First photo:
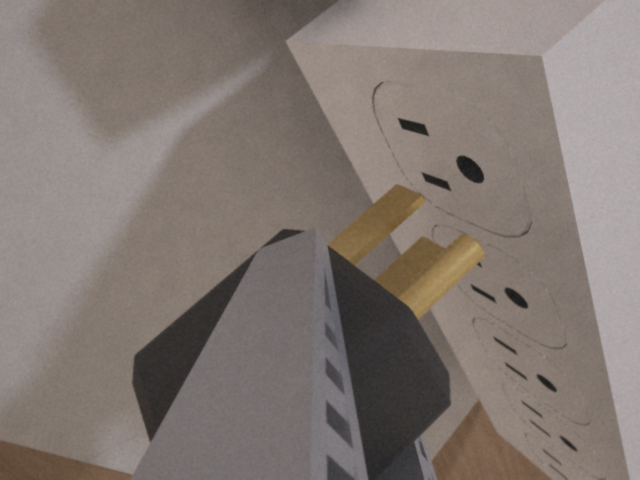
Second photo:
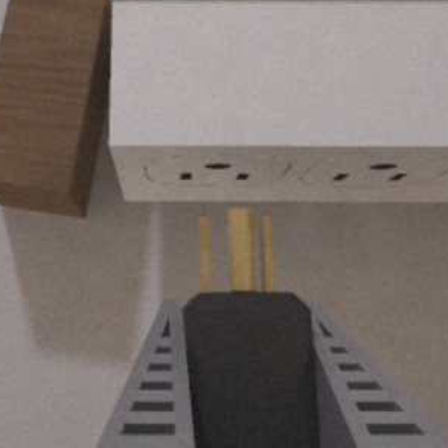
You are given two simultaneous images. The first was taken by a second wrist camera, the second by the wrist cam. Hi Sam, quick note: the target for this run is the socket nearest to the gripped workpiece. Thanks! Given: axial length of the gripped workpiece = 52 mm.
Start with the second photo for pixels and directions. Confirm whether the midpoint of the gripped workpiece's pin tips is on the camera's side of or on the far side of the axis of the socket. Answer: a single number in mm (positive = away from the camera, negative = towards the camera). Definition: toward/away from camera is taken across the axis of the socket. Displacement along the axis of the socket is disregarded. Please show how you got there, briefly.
The second photo: leading end at (236, 212), socket at (215, 171)
The first photo: leading end at (446, 230), socket at (444, 161)
Let g be the gap along the axis, d the offset away from the second photo's camera, and s the offset to the right in the second photo
s ≈ 4.0 mm
In the second photo it looks 8.2 mm out along the axis: 0.98 g + 0.2 d = 8.2
In the first photo it looks 8.3 mm across the axis (down is positive): -0.56 d + 0.83 s = 8.3
Solving: g = 10.2 mm, d = -8.9 mm
Final answer: -8.9

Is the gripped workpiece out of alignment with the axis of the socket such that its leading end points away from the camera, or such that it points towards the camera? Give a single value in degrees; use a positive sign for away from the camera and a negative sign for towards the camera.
-1

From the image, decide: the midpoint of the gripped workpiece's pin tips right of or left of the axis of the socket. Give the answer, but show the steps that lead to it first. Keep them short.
Leading end at (236, 212), socket at (215, 171)
Gap along the axis ≈ 10.2 mm
Pushed straight in, it lands at (234, 163)
Its miss has a component of 19.1 px right
Scale that way ≈ 4.74 px/mm
Offset = 19.1 / 4.74 = 4.0 mm
Final answer: Right

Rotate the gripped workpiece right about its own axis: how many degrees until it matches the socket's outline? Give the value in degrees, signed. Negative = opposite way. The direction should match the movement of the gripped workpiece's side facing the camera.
-1

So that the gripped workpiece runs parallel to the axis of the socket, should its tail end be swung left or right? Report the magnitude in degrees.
0°
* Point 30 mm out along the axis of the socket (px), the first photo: (315, 276)
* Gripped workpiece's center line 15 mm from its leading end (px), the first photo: (377, 293)
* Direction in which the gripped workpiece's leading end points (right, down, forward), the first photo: [0.74, -0.65, 0.16]
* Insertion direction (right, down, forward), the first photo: [0.74, -0.65, 0.17]
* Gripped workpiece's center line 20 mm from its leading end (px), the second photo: (239, 316)
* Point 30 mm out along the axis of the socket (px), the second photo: (219, 316)
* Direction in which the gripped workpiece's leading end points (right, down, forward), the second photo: [0.00, -0.95, 0.31]
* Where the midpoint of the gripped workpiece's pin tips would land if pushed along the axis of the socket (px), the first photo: (490, 189)

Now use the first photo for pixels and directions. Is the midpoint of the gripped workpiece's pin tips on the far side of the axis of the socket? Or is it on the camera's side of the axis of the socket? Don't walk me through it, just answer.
Camera's side

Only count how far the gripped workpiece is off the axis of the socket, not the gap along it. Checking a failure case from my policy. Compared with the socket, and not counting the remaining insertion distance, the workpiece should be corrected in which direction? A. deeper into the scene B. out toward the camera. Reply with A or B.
A
